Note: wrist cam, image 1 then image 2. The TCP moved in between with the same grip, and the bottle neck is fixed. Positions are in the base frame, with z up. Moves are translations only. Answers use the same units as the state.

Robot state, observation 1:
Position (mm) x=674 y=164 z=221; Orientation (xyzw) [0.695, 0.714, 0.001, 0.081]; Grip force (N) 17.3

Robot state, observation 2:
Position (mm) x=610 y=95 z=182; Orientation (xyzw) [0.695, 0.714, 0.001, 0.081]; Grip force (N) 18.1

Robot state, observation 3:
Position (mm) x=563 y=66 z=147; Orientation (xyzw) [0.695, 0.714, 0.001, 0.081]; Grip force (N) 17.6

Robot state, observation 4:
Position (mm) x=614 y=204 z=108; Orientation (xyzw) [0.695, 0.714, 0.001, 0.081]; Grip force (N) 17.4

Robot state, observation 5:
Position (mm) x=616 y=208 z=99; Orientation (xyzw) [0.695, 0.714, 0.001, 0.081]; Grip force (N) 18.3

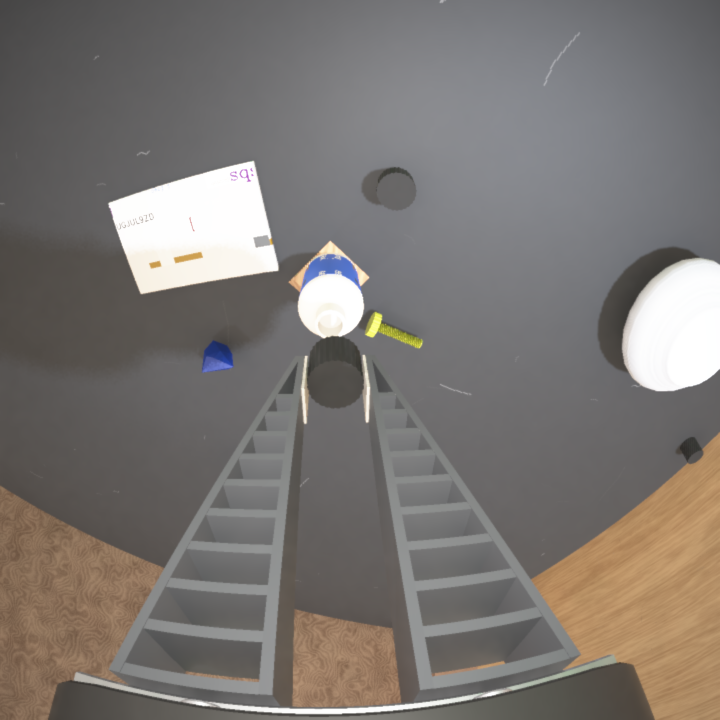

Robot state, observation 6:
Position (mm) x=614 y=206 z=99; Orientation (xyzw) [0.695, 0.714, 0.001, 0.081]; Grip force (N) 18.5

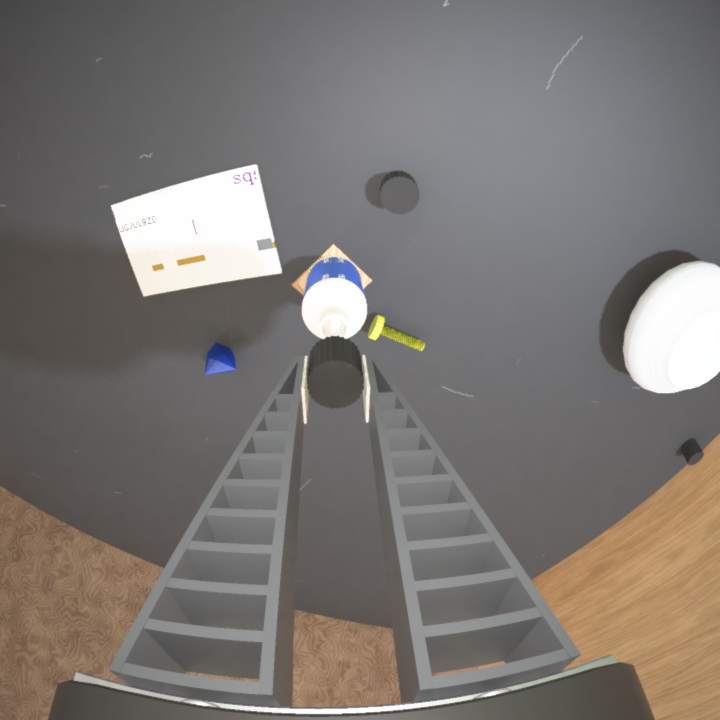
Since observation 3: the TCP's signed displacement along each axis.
x=51 y=140 z=-48
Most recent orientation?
[0.695, 0.714, 0.001, 0.081]
